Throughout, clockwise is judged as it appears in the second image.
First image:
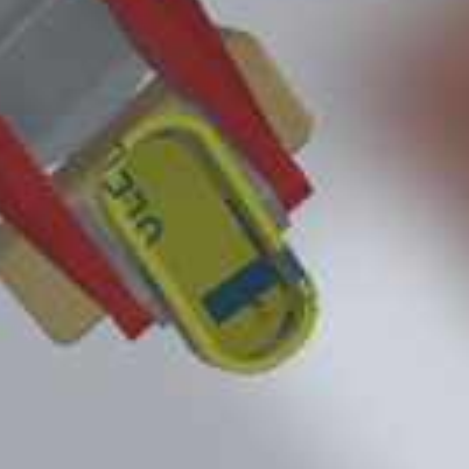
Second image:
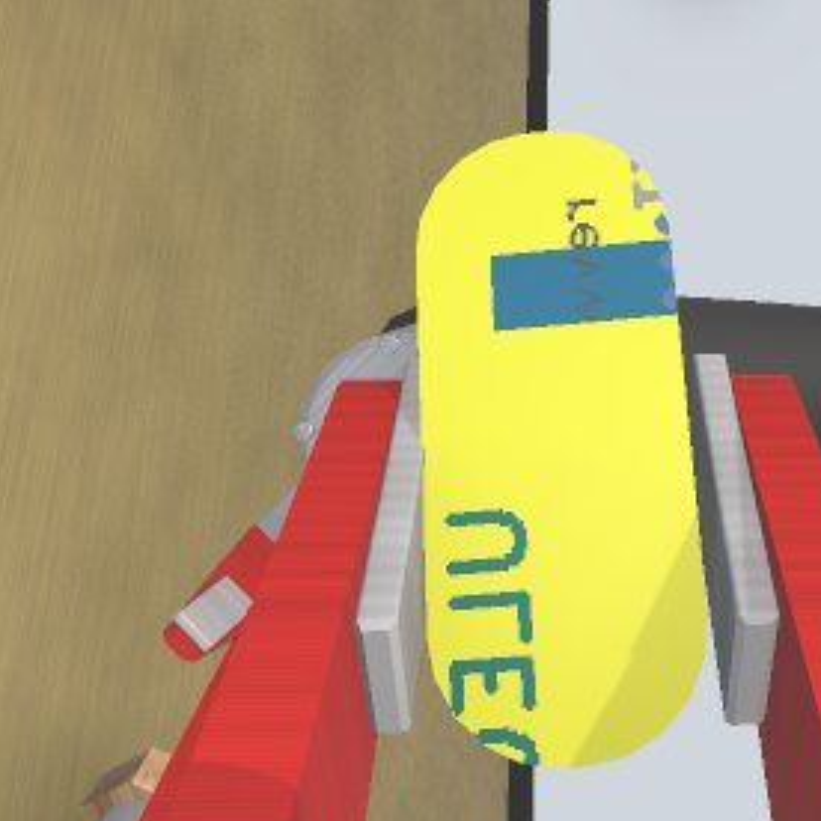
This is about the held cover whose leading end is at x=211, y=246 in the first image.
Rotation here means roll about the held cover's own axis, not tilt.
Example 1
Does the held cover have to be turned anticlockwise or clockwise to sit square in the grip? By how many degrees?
Clockwise, 3.6 deg
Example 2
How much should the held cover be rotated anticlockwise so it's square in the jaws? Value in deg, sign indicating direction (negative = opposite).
-3.6
